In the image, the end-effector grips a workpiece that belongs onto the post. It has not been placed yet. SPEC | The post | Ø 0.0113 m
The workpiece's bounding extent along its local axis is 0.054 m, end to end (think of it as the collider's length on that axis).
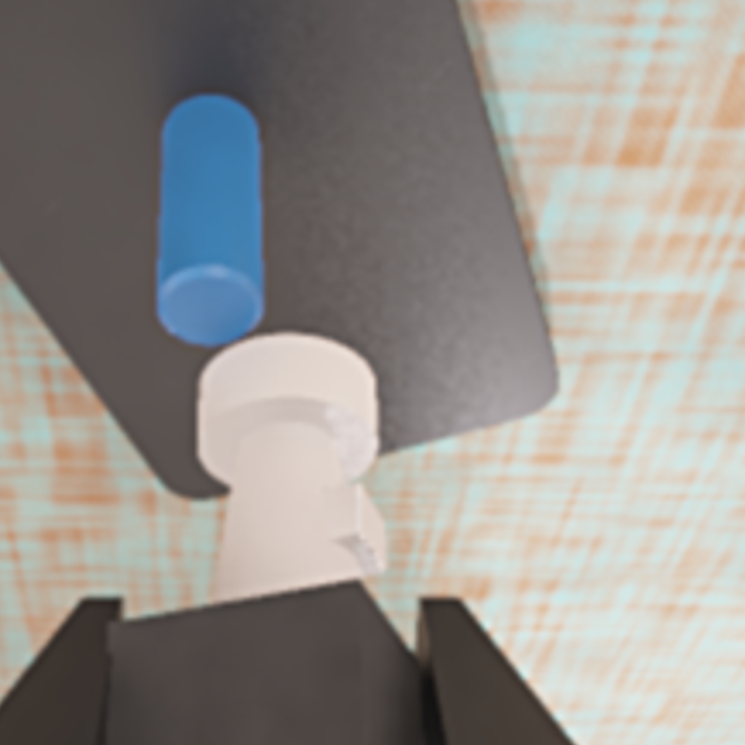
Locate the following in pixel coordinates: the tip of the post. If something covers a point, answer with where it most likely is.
(210, 311)
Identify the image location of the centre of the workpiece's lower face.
(287, 388)
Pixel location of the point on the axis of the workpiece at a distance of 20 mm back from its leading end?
(288, 543)
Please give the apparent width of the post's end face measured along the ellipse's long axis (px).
91
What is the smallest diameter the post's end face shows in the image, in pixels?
68
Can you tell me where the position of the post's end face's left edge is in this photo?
(164, 312)
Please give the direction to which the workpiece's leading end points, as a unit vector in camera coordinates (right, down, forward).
[0.00, -0.89, 0.46]
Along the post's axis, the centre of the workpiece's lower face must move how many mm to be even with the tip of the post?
1.3 mm
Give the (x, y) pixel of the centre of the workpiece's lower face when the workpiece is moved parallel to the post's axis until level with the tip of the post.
(286, 379)
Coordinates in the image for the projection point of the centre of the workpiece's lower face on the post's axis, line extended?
(210, 320)
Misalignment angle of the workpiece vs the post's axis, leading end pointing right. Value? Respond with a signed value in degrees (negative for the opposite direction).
1
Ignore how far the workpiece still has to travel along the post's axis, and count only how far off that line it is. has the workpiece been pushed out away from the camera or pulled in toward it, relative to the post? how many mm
pushed out away from the camera, 10.6 mm
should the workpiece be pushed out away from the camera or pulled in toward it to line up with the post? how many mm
pulled in toward the camera, 10.6 mm
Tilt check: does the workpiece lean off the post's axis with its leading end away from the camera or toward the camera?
toward
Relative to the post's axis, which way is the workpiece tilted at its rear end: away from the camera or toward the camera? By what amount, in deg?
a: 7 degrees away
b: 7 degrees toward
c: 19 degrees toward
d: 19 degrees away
a
